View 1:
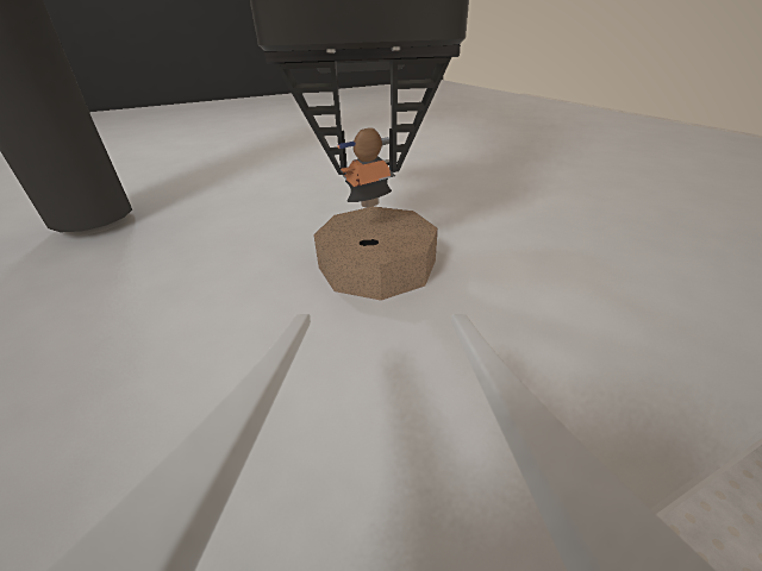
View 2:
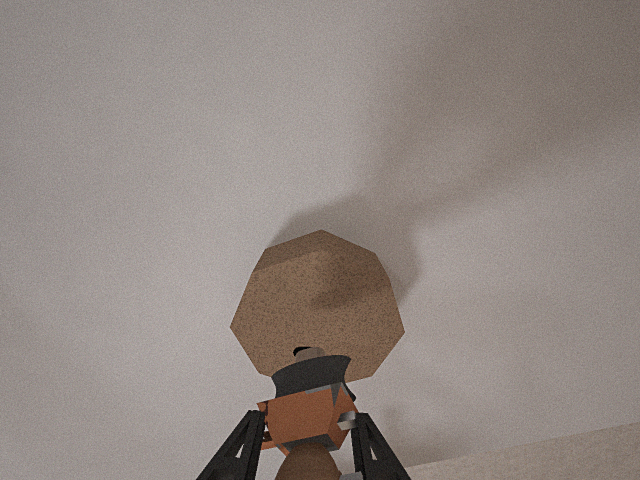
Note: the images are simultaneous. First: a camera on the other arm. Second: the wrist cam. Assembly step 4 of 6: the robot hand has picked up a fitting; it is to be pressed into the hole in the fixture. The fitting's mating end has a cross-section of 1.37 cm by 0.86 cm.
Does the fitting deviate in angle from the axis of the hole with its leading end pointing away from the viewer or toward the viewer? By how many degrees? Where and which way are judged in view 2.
toward, 5°
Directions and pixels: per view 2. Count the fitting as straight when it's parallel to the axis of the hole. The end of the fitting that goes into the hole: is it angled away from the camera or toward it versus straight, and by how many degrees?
Toward the camera, 5°
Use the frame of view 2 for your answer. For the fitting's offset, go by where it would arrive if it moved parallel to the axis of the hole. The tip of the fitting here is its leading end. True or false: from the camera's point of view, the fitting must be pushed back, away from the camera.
True
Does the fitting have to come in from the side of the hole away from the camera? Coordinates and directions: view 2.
No
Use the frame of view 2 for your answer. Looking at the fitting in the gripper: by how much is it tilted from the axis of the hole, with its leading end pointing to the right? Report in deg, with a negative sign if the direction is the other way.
0
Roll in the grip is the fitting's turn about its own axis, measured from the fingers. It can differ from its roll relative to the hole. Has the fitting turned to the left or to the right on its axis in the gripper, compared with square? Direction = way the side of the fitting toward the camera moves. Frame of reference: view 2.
left
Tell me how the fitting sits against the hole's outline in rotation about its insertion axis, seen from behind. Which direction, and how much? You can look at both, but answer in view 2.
Counterclockwise, 24 degrees
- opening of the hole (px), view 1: (368, 242)
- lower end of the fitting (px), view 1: (370, 203)
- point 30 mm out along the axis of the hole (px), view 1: (366, 202)
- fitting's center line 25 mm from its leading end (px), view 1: (368, 170)
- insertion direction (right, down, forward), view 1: [0.03, 0.81, 0.59]
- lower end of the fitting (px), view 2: (310, 354)
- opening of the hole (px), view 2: (306, 352)
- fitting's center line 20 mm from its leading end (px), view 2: (308, 404)
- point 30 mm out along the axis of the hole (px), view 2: (302, 410)
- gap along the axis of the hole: 20.0 mm
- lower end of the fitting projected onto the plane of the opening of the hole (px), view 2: (311, 322)
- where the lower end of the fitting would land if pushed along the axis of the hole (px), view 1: (371, 229)
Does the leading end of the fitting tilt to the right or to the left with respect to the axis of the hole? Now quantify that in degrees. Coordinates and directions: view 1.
0°
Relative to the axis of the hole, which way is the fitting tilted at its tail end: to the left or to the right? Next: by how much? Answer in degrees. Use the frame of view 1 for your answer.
0°
